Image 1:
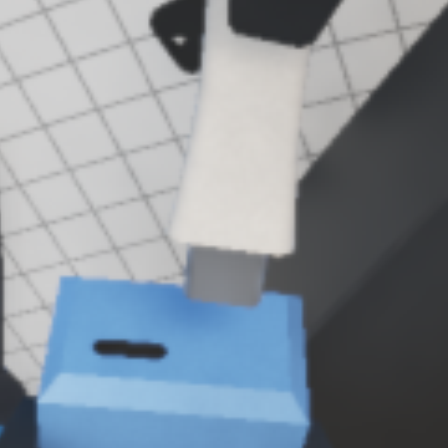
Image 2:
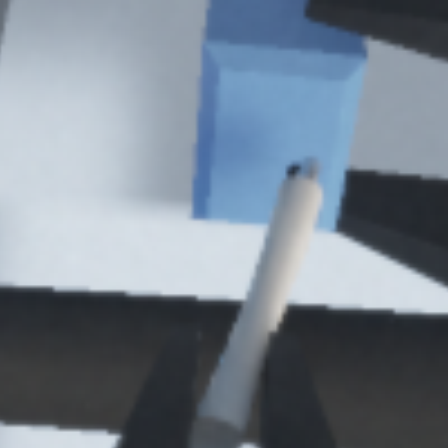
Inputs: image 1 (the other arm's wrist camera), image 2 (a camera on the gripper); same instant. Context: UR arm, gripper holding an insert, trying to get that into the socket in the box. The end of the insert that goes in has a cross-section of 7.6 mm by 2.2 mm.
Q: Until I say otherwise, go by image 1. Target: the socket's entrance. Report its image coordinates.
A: (130,349)
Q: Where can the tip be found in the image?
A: (221,298)
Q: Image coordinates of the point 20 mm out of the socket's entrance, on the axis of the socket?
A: (138,195)
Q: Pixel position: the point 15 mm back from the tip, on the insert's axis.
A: (242,155)
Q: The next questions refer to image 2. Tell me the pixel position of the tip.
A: (307,181)
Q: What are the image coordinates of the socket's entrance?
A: (294,187)
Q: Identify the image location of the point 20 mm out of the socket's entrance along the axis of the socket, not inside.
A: (292,303)
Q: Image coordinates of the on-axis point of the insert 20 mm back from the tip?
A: (265,301)
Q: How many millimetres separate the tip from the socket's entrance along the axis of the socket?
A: 8.9 mm
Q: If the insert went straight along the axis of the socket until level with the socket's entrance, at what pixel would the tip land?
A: (307,133)
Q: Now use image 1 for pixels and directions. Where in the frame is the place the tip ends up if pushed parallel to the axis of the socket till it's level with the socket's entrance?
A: (212,360)
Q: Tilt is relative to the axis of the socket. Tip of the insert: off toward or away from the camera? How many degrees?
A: Toward, 12°
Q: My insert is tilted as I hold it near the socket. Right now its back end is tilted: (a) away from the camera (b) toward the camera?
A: a
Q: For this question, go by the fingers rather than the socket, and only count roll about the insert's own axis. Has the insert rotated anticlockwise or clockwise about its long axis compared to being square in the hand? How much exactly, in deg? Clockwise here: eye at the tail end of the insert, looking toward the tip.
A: clockwise, 4 degrees
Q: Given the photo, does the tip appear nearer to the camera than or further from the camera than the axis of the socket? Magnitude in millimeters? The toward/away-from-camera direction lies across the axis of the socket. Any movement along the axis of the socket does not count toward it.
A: nearer, 0.3 mm
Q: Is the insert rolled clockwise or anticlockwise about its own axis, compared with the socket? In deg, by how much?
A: clockwise, 4 degrees
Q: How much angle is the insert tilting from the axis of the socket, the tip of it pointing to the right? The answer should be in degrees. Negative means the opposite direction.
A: 0
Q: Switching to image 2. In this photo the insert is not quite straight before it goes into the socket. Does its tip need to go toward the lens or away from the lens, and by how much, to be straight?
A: Toward the lens, 2°
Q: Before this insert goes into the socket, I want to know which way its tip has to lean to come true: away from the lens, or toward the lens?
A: Toward the lens
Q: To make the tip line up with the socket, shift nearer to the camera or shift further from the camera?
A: further
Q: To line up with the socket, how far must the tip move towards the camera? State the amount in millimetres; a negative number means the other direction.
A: -8.5
